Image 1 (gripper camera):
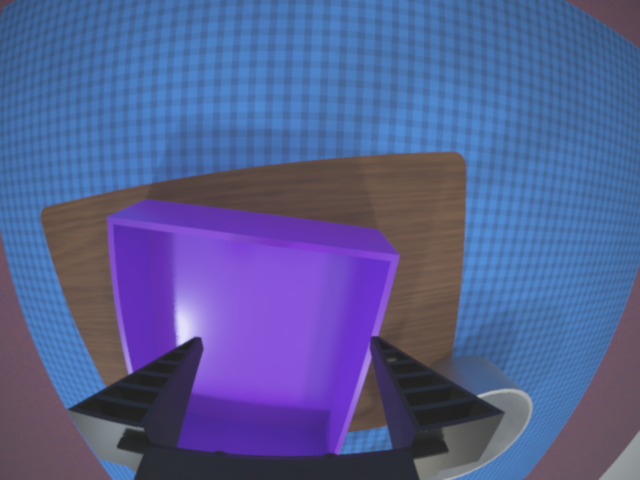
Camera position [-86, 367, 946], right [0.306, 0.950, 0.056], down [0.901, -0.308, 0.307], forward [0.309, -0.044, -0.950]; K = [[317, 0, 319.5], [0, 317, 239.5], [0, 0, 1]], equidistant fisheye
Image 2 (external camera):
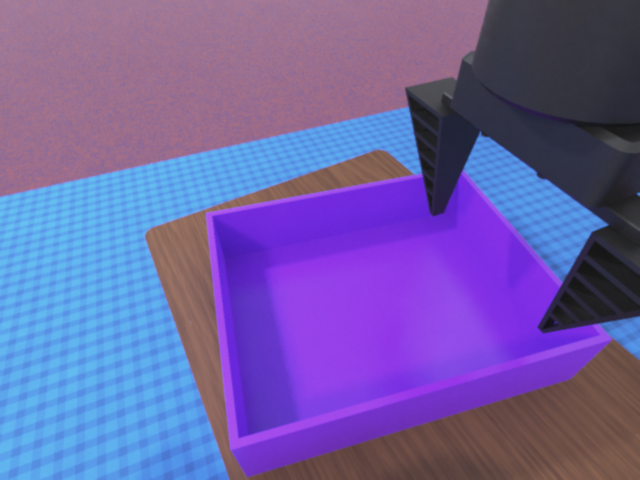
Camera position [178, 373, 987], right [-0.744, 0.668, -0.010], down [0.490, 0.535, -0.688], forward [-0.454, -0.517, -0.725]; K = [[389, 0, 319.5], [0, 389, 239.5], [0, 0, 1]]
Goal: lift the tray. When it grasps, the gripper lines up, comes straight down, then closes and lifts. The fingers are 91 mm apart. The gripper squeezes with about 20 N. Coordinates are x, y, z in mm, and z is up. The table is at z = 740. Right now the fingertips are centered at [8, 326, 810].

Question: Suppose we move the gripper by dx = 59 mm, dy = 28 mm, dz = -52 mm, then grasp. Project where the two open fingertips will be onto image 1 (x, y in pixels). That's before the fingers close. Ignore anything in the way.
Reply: [290, 353] and [408, 347]

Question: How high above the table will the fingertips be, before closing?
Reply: 18 mm

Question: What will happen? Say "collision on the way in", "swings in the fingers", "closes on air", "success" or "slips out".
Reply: success

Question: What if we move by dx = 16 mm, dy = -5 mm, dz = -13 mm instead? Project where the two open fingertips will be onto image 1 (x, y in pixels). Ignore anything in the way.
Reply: [213, 352] and [364, 351]

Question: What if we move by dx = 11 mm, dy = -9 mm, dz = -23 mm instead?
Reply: [208, 338] and [353, 338]

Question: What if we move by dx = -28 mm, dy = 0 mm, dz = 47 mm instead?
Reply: [142, 355] and [376, 360]

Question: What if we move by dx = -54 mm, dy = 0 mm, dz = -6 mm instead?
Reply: [161, 252] and [341, 251]
